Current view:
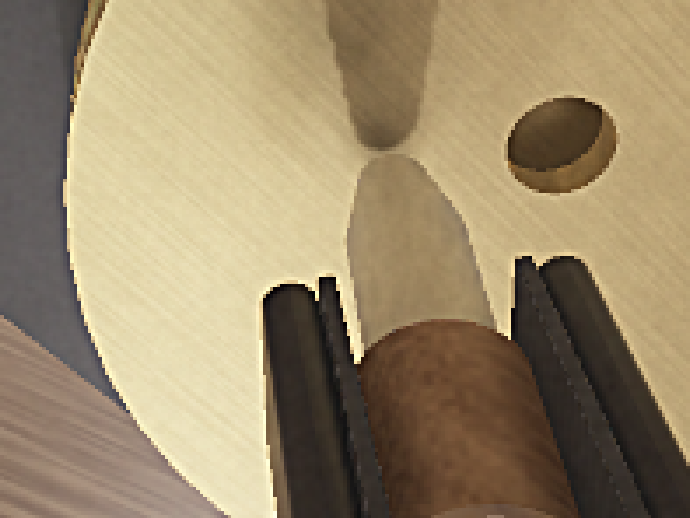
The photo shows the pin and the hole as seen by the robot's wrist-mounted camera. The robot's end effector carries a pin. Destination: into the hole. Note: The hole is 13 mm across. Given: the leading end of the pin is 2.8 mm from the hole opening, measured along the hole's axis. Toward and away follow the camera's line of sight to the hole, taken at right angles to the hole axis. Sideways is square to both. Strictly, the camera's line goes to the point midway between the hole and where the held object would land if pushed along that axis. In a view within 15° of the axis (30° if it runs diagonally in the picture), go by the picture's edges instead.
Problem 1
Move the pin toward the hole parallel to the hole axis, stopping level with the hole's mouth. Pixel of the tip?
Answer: (386, 162)

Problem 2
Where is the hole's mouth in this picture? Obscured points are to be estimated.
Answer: (561, 145)

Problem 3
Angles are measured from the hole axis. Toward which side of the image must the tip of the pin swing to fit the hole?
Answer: Left

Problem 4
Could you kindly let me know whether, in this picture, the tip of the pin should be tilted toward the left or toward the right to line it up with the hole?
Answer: The tip should be tilted toward the left.

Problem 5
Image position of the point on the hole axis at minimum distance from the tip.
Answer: (572, 163)

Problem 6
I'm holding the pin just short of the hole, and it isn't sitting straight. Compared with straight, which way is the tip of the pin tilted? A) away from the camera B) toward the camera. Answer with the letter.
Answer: B

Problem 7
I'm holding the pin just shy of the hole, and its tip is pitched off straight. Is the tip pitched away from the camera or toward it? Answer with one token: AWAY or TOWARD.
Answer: TOWARD

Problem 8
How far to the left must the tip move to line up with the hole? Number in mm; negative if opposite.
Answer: -18.8

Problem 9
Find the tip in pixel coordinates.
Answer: (392, 181)

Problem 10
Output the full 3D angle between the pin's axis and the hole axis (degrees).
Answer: 5.6
